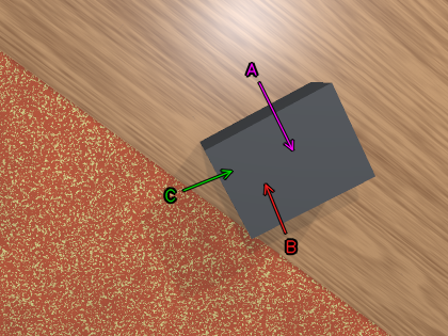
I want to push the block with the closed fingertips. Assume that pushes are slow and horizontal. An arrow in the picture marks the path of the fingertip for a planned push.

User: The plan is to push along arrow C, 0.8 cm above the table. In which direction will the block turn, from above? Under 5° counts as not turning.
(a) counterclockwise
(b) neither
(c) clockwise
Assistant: b
